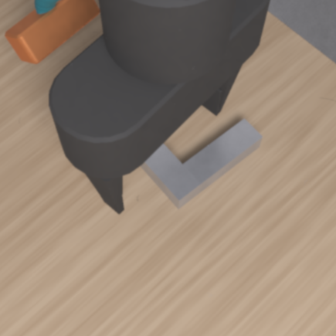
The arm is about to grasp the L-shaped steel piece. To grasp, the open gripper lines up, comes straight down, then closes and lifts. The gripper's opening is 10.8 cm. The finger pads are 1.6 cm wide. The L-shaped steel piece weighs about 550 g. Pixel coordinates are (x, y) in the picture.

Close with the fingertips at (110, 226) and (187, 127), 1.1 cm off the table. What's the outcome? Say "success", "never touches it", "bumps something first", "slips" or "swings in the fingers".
success
